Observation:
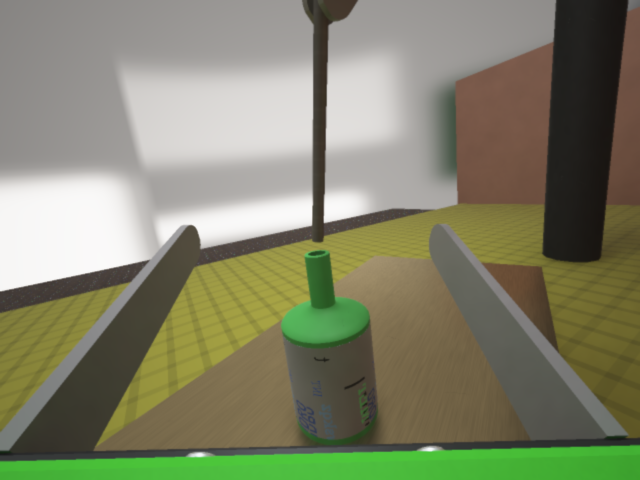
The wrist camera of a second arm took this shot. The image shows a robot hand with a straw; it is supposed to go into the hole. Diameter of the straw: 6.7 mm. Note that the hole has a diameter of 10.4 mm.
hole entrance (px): (316, 253)
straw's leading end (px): (317, 240)
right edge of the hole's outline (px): (325, 252)
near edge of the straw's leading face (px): (318, 242)
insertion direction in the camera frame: [0.12, 0.97, 0.21]
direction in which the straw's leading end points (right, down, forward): [-0.02, 0.93, 0.37]
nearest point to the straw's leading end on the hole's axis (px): (315, 241)
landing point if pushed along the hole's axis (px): (319, 251)

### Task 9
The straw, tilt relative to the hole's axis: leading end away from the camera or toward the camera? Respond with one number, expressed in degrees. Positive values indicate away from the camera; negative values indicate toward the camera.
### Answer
10

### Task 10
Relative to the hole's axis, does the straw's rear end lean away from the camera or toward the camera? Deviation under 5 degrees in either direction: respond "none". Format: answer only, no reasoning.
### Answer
toward

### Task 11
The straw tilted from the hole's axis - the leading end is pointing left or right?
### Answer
left

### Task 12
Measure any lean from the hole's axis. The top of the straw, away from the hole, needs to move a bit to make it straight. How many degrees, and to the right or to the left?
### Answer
7° to the left

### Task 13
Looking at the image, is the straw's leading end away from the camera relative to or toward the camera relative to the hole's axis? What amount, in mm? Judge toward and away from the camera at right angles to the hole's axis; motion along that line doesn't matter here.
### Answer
Can't tell exactly from this view: probably between 1.0 mm away and 11.0 mm away. I'd look again from closer, or from another side.
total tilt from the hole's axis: 12 degrees
